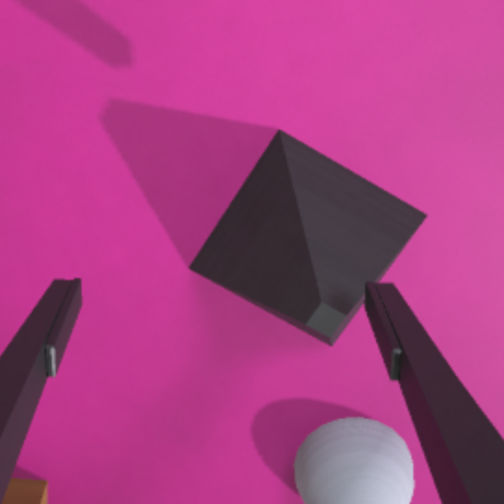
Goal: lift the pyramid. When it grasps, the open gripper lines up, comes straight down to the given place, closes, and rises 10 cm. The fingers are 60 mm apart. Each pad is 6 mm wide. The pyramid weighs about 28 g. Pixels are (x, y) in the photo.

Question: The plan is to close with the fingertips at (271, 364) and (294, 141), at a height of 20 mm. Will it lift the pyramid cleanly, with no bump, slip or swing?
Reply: No
